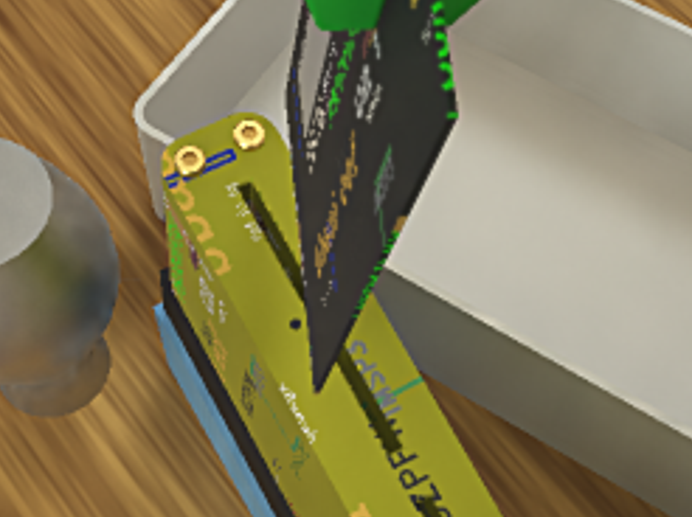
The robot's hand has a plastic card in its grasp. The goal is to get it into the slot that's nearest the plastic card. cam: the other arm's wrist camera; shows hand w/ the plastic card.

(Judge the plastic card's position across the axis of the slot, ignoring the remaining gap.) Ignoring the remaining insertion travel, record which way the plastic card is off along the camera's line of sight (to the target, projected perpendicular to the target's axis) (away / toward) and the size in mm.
Away, 7.2 mm
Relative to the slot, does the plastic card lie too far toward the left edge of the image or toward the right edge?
It lies too far toward the left edge.
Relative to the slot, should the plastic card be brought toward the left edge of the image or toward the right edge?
It should be brought toward the right edge.
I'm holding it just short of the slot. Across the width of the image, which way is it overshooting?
To the left.
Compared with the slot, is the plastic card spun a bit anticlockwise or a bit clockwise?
clockwise
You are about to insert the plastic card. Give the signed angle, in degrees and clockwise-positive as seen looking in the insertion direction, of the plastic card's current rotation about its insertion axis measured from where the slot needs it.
+24°
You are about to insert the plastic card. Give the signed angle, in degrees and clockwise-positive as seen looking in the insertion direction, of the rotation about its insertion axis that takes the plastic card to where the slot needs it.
-24°
